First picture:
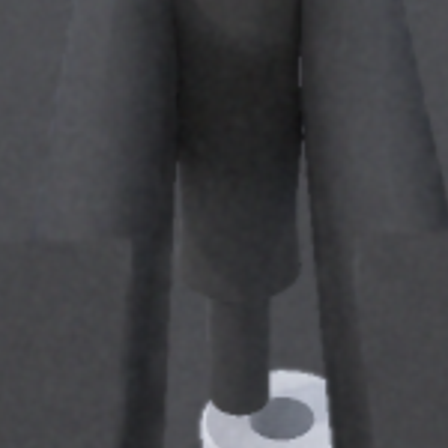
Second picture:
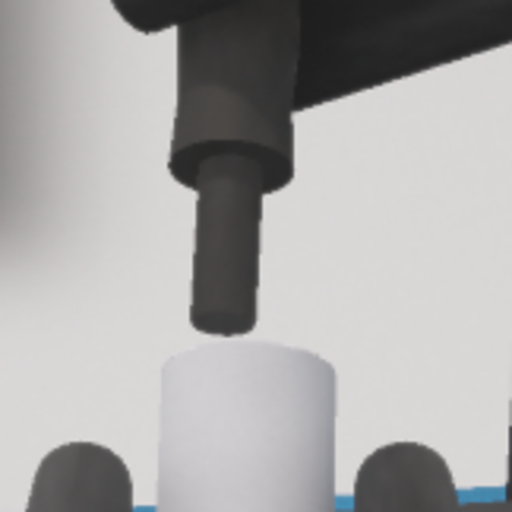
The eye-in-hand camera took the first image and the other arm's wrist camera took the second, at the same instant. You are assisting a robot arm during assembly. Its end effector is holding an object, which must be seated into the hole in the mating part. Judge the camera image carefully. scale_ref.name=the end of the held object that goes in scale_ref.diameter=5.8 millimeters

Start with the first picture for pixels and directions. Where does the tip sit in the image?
(239, 396)
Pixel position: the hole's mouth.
(281, 418)
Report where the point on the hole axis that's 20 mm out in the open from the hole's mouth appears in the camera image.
(279, 237)
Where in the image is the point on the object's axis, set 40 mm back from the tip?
(238, 13)
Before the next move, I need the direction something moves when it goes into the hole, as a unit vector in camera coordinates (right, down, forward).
[0.02, 0.93, 0.36]
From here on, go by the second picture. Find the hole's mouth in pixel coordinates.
(248, 369)
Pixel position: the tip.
(222, 324)
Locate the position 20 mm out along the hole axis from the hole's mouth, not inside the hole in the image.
(254, 161)
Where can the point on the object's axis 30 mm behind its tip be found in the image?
(239, 17)
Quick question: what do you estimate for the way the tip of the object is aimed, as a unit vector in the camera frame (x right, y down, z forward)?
[-0.05, 0.95, -0.31]
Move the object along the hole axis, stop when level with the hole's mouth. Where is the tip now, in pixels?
(221, 356)
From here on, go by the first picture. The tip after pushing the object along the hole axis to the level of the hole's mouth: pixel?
(240, 421)
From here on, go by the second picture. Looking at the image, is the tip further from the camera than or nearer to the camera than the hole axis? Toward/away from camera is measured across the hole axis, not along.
Nearer
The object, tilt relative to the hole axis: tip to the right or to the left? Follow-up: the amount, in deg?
Left, 1.3 deg
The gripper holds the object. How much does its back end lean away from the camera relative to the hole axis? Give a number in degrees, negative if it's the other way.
0.2
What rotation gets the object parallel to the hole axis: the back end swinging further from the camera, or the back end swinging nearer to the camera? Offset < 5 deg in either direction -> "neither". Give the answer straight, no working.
neither
